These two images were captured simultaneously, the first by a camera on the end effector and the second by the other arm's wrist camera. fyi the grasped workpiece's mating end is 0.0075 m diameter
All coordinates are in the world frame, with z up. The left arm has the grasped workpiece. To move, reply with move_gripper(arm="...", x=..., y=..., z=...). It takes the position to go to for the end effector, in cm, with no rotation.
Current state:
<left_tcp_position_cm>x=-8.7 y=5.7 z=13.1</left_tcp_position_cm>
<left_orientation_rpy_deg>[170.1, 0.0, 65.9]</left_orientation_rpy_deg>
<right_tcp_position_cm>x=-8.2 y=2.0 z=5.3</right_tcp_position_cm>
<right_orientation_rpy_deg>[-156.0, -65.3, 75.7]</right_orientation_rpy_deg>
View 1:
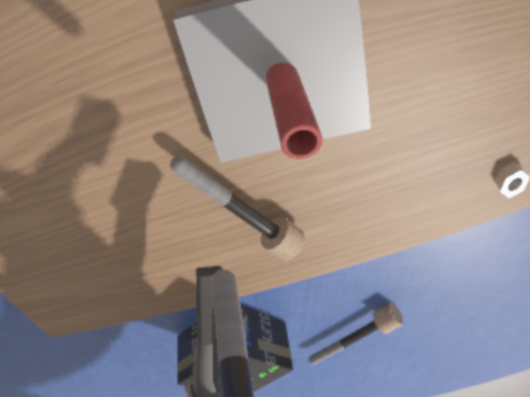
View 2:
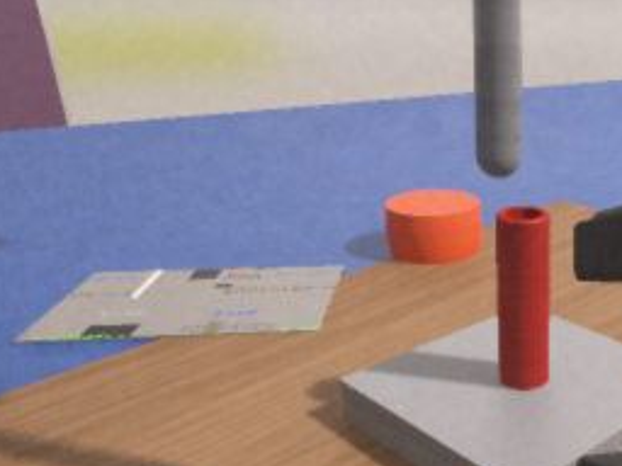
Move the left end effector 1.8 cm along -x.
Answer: move_gripper(arm="left", x=-10.5, y=5.7, z=13.1)
